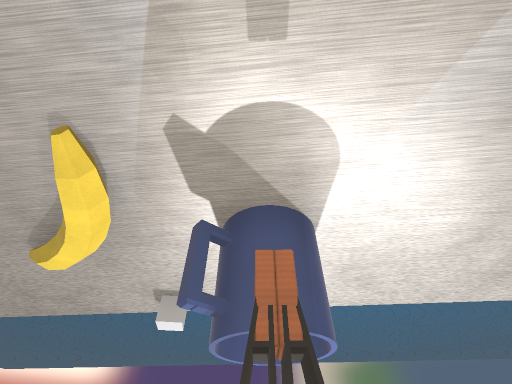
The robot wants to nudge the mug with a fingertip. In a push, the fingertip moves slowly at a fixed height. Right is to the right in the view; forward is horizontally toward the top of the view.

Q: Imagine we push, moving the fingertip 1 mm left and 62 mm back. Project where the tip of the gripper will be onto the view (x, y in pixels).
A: (267, 313)

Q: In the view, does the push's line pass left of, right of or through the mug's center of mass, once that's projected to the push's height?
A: Through it

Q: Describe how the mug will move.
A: It slides along with almost no turn.

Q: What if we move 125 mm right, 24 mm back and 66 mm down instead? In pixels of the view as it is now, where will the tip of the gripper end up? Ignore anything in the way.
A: (449, 193)

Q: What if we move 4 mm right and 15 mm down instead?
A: (279, 233)
